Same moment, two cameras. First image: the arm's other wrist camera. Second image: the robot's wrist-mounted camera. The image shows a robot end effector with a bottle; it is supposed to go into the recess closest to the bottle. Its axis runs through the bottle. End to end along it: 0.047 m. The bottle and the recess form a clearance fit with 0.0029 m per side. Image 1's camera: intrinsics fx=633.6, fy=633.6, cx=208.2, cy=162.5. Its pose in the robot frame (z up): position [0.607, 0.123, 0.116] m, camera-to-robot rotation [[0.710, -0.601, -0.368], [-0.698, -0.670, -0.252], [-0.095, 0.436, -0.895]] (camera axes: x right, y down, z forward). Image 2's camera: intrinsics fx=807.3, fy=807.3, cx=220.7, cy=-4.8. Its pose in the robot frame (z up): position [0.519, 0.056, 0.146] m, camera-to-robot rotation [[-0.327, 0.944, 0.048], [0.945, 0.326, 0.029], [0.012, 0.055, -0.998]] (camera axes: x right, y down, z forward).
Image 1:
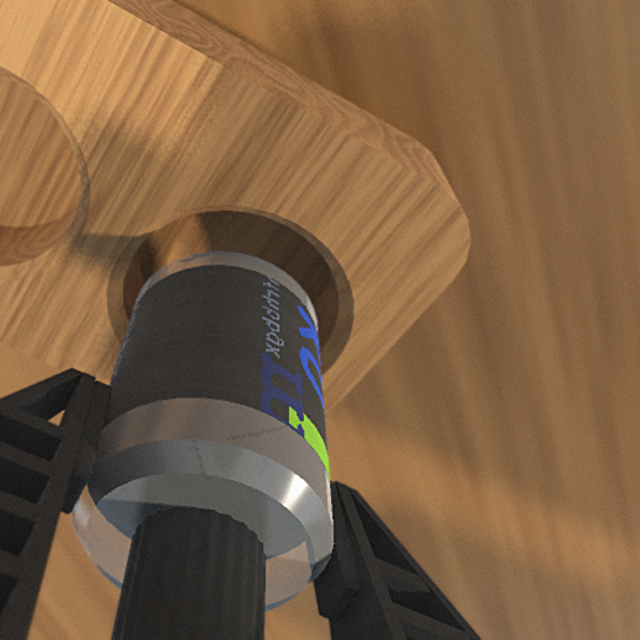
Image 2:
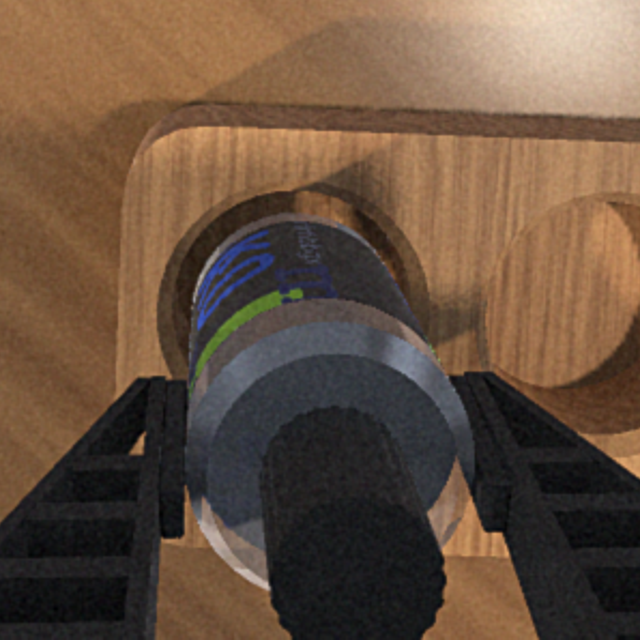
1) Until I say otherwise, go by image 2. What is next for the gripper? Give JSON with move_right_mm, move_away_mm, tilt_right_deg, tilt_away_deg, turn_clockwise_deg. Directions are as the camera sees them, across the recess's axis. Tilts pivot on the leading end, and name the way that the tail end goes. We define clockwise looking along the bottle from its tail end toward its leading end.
{"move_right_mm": -0.2, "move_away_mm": 1.1, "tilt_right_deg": 0, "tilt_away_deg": 0, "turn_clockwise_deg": 0}
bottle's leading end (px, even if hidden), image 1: (225, 319)
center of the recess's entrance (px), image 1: (228, 312)
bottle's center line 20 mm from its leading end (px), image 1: (212, 429)
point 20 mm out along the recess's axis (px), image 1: (216, 421)
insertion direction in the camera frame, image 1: [0.10, -0.44, 0.89]
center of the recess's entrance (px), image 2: (293, 315)
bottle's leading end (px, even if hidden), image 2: (293, 307)
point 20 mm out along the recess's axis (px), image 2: (312, 398)
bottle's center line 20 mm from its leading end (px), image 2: (312, 388)
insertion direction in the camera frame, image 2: [-0.01, -0.06, 1.00]
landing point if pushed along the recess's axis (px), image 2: (293, 306)
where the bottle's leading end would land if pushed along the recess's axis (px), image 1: (225, 318)
